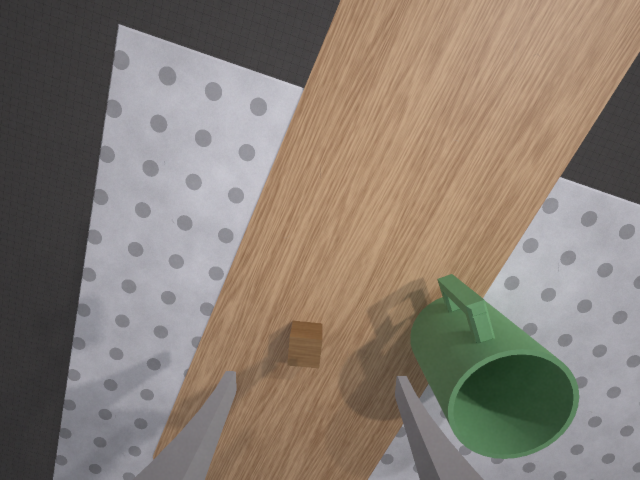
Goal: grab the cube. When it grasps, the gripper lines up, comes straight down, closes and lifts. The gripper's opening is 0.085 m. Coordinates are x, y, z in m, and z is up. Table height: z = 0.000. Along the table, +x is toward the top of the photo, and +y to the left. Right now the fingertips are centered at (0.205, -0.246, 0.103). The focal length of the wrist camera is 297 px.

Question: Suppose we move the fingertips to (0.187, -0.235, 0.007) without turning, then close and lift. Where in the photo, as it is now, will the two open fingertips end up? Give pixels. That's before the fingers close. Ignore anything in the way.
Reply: (255, 322) and (353, 324)

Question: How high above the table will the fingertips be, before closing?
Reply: 0.007 m

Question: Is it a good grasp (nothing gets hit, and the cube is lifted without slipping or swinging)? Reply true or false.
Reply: true

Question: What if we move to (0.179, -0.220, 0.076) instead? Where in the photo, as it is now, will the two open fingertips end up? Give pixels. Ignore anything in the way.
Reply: (210, 387) and (342, 390)

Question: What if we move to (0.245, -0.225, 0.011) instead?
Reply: (238, 259) and (344, 262)
